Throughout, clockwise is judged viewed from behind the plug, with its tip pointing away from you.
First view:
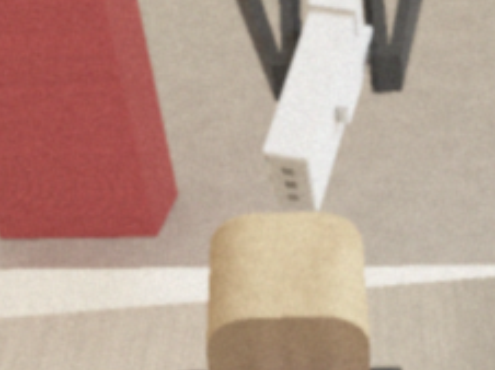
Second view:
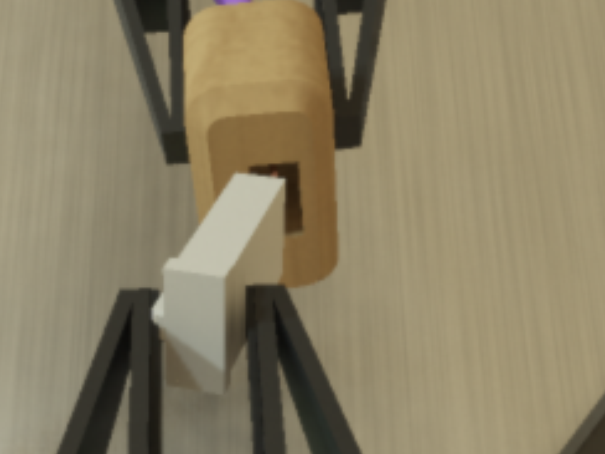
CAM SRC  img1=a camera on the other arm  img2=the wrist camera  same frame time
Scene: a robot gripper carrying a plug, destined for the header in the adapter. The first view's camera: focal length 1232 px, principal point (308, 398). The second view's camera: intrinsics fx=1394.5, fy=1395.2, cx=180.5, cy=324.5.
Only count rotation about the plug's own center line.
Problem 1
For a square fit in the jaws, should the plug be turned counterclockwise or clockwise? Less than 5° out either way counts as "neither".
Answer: neither

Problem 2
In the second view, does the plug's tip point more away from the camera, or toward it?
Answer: away
